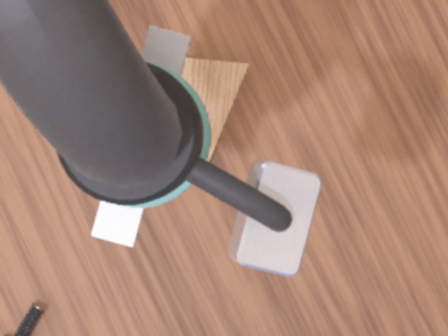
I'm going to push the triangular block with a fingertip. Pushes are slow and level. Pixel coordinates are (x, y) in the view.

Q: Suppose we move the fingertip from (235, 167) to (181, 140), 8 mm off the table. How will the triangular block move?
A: It slides, and turns clockwise by about 30° (seen from above).
